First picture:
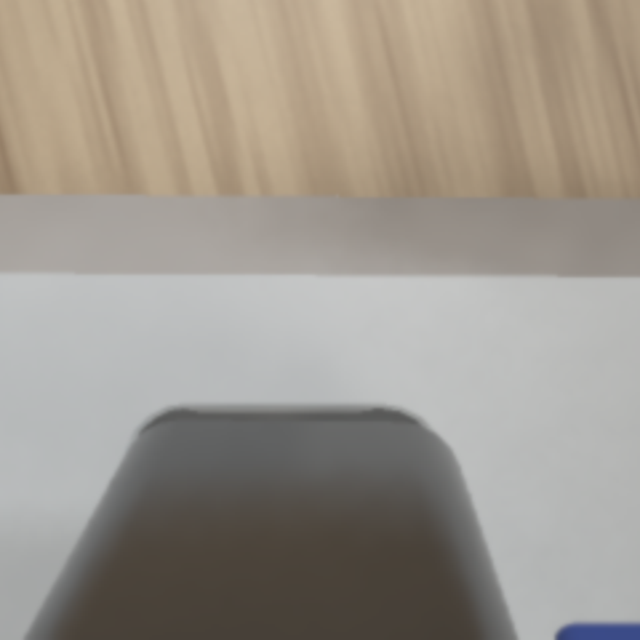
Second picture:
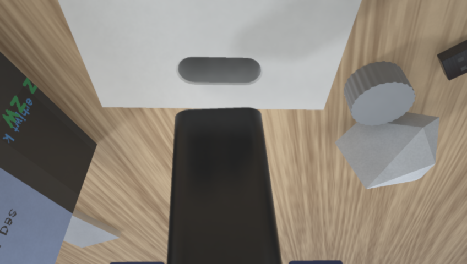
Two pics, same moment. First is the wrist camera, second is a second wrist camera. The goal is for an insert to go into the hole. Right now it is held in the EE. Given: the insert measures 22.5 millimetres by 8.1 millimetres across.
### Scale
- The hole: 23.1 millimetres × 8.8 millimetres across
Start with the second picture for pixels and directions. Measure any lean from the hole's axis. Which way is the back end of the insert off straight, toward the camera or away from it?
Away from the camera, by 6°.
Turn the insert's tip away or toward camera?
away
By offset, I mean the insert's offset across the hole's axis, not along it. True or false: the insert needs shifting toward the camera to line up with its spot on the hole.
True
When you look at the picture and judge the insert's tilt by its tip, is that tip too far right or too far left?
The tip is too far left.
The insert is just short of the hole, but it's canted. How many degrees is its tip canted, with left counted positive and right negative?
+3°
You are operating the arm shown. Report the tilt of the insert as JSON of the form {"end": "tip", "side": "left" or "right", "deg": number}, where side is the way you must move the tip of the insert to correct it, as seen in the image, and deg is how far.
{"end": "tip", "side": "right", "deg": 3}
